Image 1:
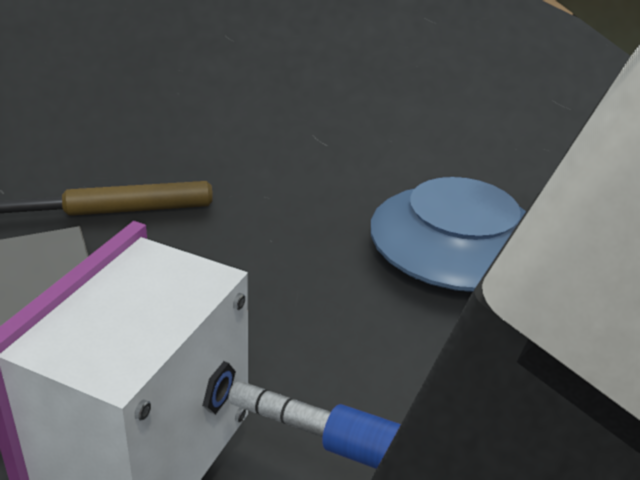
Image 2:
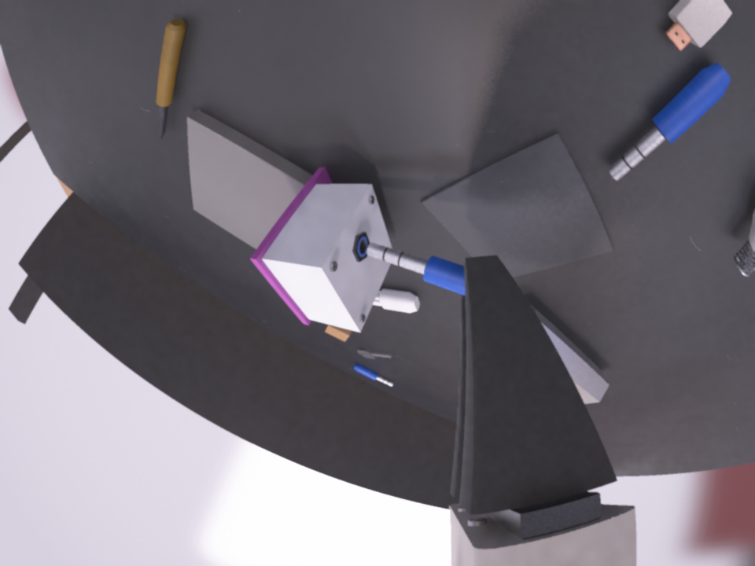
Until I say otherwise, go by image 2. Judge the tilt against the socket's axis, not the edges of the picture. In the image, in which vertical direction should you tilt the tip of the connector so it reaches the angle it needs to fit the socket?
Down
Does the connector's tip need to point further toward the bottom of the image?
Yes
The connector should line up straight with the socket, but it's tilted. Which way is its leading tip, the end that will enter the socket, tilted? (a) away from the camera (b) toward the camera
a
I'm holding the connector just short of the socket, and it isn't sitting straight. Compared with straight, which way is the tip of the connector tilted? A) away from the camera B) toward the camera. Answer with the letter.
A
